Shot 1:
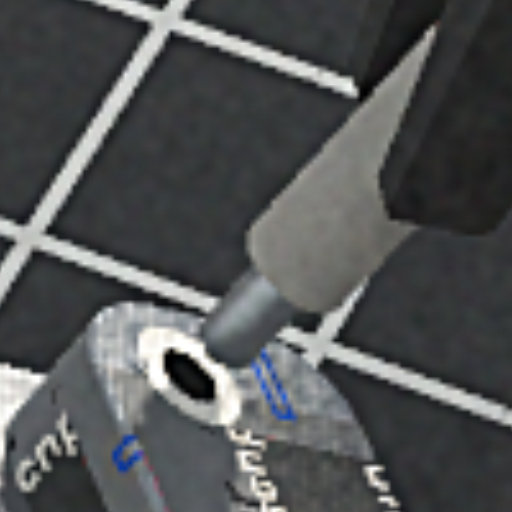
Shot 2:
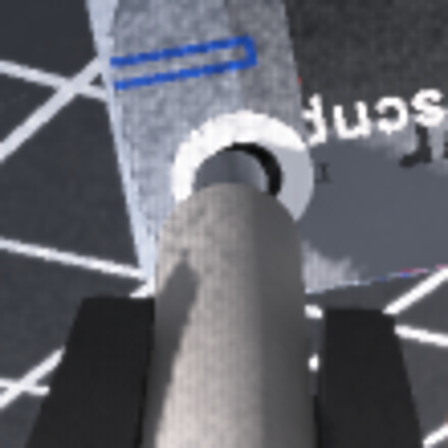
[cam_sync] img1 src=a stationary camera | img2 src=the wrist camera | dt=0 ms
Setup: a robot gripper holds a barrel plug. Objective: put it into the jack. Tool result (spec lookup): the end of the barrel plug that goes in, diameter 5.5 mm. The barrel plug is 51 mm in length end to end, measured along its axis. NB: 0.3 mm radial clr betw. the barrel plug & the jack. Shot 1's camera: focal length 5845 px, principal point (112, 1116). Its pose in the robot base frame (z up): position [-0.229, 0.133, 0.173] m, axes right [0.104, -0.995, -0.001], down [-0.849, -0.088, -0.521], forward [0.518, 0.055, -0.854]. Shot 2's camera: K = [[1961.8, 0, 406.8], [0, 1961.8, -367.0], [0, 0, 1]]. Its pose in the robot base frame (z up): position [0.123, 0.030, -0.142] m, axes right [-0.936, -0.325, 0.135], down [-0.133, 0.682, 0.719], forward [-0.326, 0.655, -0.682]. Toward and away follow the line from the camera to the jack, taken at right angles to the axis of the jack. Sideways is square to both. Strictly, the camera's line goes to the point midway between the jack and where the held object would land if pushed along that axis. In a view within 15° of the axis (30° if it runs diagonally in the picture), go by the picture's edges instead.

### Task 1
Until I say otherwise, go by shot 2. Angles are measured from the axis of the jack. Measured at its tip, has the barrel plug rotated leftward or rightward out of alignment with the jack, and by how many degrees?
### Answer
Leftward, 2°

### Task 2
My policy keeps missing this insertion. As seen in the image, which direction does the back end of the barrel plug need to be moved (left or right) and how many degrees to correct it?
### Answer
Left, 2 degrees

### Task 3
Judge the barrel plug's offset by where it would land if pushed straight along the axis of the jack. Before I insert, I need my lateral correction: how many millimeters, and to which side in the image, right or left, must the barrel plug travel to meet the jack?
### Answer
1.0 mm, right

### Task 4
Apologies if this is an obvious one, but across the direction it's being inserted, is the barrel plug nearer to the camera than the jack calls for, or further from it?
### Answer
nearer
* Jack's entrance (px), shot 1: (189, 376)
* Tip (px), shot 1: (218, 350)
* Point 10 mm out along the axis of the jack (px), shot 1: (258, 297)
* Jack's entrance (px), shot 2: (243, 178)
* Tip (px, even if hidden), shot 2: (229, 179)
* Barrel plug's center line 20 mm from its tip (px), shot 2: (229, 318)
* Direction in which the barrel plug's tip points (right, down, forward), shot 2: [-0.09, -0.17, 0.98]
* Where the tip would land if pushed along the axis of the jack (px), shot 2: (231, 163)
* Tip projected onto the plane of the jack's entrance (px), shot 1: (198, 373)
